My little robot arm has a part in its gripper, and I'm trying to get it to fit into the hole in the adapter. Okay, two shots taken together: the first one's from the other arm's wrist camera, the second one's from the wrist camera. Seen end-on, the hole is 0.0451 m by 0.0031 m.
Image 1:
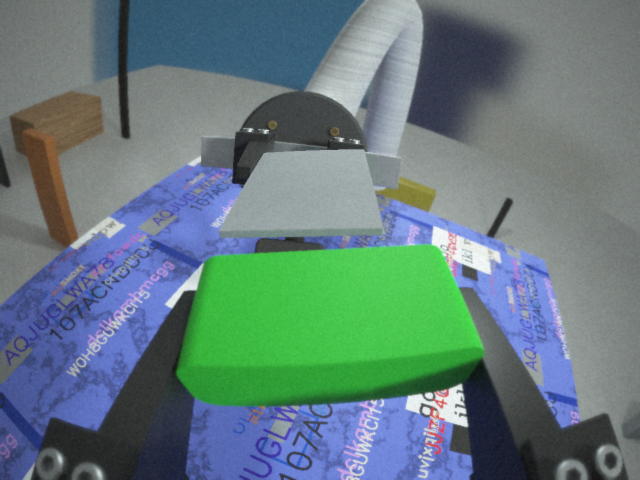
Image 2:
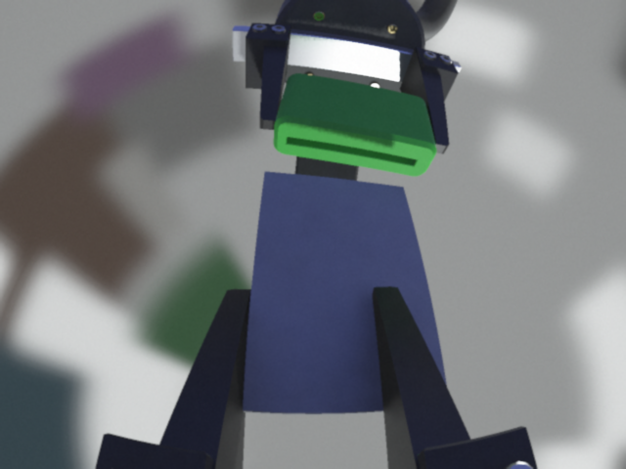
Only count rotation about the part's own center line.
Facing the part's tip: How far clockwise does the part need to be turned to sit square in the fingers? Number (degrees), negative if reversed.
9
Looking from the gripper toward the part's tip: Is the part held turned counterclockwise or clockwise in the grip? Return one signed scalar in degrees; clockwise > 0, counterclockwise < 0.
9
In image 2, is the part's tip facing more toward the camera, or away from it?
away
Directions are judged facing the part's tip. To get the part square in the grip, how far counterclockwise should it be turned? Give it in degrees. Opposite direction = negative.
-9
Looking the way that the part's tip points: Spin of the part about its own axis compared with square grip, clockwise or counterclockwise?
clockwise
